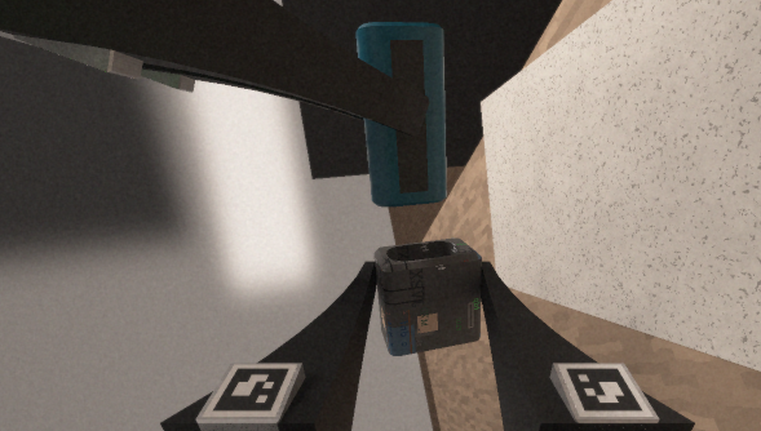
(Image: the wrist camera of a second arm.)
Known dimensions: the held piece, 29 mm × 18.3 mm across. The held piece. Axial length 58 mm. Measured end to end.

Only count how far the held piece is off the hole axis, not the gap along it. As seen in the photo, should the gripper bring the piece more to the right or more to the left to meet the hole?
It should bring it more to the right.
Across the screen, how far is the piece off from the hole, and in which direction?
5 mm to the left
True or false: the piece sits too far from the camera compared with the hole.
False
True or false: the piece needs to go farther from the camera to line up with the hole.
True
